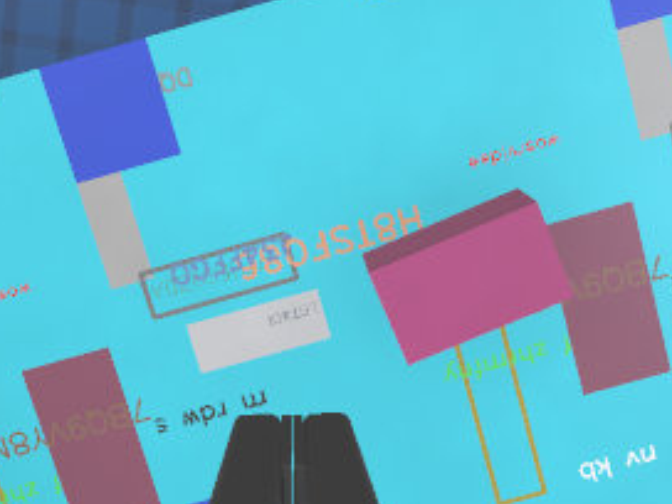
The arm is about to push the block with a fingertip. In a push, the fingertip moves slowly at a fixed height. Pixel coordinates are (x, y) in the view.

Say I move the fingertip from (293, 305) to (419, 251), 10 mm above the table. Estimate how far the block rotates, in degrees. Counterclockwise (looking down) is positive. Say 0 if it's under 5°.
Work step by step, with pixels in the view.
In the view, it goes mostly right.
The center of mass is at (464, 274).
The push's line passes above the center of mass.
Pushing right, above the center of mass, turns it clockwise.
Answer: -24
